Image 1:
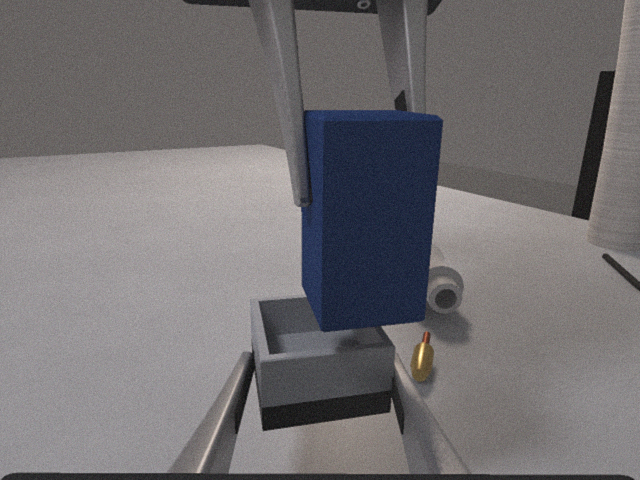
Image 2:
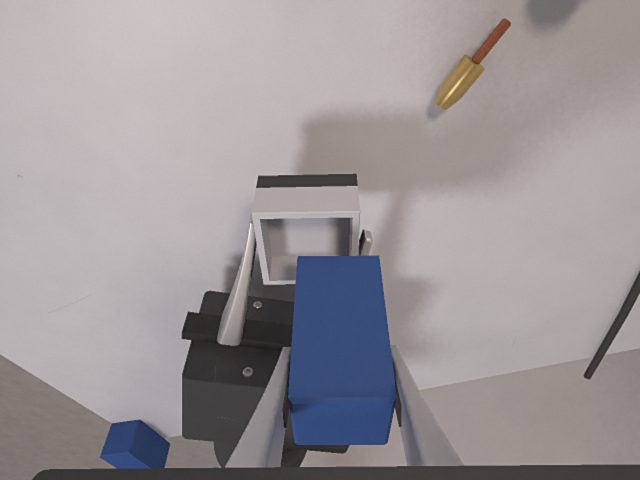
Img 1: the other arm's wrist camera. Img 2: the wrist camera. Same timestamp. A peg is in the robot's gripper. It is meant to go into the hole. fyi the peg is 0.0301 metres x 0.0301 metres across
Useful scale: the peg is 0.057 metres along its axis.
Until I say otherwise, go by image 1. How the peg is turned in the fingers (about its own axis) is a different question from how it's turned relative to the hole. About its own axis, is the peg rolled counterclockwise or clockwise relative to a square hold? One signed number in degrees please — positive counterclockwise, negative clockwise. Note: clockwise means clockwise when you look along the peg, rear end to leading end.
-1.4

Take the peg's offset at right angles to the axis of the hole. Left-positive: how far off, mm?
-13.3 mm

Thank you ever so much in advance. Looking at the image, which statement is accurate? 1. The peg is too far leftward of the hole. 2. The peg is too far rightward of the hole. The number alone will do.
2

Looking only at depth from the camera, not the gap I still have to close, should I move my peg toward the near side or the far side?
Toward the far side.

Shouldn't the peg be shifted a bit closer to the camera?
No

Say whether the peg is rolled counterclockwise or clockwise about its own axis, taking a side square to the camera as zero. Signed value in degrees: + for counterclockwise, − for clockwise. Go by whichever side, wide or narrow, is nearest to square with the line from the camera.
18.1
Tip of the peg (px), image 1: [358, 304]
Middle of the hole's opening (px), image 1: [315, 319]
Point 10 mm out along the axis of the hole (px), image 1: [316, 292]
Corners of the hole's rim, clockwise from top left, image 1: [258, 301], [351, 293], [383, 342], [269, 354]
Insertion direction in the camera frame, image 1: [-0.02, 0.95, 0.31]
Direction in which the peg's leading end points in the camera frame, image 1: [-0.01, 0.95, 0.32]
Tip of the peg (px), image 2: [337, 280]
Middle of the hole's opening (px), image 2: [308, 251]
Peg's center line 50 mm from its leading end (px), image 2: [341, 401]
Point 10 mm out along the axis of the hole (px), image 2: [307, 269]
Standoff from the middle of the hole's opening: 8.4 mm
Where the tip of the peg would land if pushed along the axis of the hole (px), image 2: [337, 265]
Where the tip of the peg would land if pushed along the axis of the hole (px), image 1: [356, 328]
